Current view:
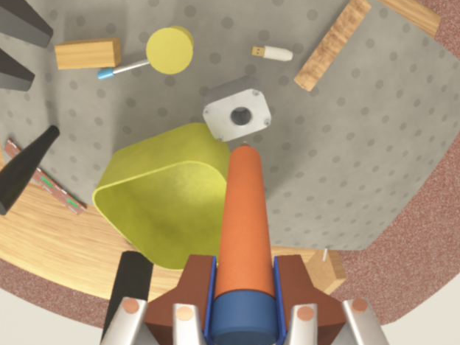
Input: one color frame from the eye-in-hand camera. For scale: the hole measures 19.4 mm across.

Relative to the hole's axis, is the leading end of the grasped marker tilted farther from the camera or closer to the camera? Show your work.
If it were straight, the grasped marker would be seen about 34° from end-on
It's seen about 25° from end-on
Its back end leans 34 - 25 = 9° closer to the camera, so its leading end points farther from the camera
=> Farther
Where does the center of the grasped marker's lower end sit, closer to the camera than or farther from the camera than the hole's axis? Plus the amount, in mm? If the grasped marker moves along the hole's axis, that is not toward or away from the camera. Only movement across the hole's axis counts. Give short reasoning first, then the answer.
Leading end at (245, 142), hole at (241, 117)
Gap along the axis ≈ 63.6 mm
Pushed straight in, it lands at (240, 103)
Its miss has a component of 14.5 px closer to the camera
Scale that way ≈ 0.97 px/mm
Offset = 14.5 / 0.97 = 14.9 mm
=> Closer, 14.9 mm
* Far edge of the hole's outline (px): (242, 126)
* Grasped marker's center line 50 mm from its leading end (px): (245, 182)
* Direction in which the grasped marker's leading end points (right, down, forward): [0.00, -0.32, 0.95]
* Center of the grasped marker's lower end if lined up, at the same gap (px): (246, 159)
